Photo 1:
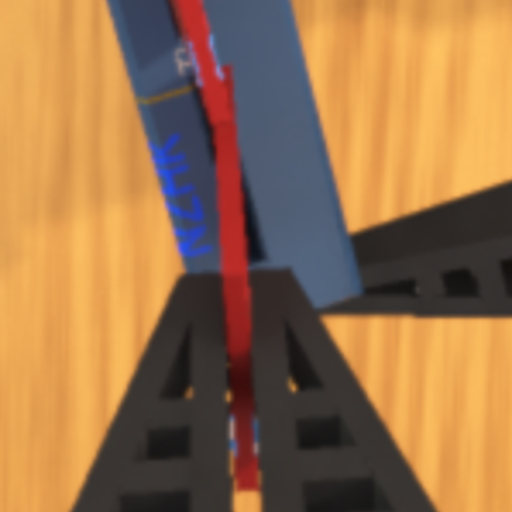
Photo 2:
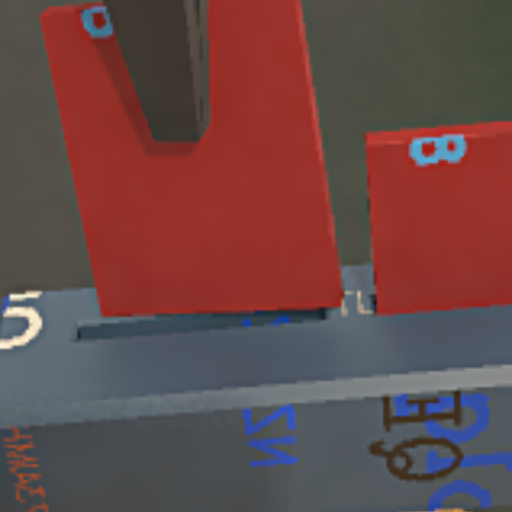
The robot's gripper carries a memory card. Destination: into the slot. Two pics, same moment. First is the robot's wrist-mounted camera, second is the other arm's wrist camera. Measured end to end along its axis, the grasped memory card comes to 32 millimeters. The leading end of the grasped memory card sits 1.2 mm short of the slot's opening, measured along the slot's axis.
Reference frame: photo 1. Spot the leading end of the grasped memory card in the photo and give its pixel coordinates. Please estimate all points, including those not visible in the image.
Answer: (227, 161)
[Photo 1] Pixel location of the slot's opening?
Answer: (230, 173)
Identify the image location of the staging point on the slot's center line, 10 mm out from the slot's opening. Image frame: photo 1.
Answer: (247, 224)
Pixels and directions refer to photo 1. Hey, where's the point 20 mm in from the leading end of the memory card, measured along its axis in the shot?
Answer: (235, 290)
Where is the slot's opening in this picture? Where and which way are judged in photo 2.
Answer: (200, 319)
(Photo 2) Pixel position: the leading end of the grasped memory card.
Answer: (222, 307)
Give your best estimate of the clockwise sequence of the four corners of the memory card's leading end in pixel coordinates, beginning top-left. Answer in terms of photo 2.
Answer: (108, 306), (344, 297), (342, 308), (101, 318)
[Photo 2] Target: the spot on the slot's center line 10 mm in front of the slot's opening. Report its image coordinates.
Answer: (189, 236)
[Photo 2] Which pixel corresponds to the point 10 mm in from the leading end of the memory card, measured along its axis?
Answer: (205, 215)
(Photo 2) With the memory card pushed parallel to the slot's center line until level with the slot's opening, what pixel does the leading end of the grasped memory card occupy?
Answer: (223, 317)
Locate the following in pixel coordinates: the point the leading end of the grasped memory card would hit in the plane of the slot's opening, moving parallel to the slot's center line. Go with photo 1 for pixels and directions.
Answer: (225, 155)
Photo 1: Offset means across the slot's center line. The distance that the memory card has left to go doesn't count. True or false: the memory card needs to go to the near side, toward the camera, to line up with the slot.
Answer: False
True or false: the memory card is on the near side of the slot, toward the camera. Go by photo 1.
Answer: True
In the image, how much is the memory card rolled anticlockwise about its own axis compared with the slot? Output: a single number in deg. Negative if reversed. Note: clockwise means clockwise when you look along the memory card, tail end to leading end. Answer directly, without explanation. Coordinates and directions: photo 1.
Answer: -10
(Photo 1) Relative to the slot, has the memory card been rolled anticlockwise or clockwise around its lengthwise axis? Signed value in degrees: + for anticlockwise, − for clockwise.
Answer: -10
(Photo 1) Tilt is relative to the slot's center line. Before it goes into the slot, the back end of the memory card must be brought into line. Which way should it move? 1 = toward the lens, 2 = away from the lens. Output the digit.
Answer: 1
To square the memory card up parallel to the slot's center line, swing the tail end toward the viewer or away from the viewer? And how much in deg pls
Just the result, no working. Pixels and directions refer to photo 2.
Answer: Toward, 9°
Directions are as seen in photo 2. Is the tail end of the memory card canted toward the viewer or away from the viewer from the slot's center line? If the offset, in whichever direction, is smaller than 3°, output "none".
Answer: Away
